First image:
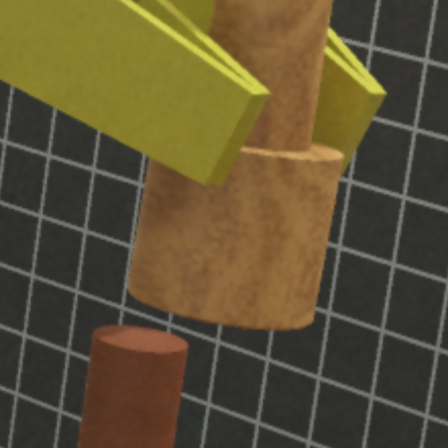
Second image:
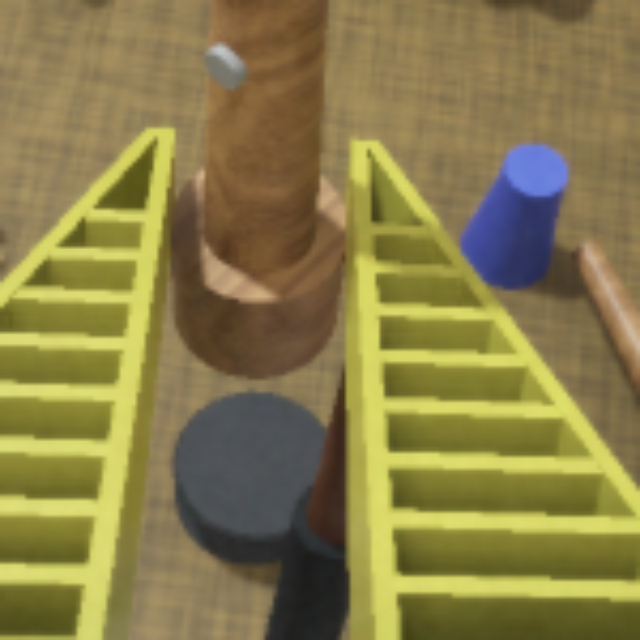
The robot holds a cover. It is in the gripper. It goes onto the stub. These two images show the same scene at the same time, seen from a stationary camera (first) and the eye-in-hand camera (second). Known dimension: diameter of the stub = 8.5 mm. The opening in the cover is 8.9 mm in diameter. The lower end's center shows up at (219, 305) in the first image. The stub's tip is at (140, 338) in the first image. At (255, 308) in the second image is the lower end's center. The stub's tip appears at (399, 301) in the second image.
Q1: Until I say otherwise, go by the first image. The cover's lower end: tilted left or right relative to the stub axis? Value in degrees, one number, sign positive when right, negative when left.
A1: -2

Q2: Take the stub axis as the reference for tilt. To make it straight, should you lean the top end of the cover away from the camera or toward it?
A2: toward

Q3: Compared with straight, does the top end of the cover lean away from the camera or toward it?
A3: away

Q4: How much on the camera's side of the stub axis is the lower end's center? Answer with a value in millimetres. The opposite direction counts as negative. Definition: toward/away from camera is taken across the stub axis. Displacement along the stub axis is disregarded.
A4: -14.6

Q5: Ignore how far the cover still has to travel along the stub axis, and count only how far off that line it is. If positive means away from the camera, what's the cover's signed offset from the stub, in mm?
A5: +14.6 mm
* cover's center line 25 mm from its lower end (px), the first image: (266, 44)
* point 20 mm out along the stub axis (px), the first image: (172, 118)
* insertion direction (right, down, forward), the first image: [-0.14, 0.97, 0.19]
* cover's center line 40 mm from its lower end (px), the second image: (267, 71)
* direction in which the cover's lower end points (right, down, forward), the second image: [-0.12, 0.52, 0.85]
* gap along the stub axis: 0.6 mm
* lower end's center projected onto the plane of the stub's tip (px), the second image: (255, 311)
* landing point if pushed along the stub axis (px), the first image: (218, 311)

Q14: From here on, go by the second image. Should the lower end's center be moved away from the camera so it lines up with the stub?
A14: yes

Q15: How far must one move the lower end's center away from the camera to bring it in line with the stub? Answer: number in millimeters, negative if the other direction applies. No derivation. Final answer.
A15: 5.2

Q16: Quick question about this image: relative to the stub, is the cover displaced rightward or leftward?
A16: It's displaced leftward.
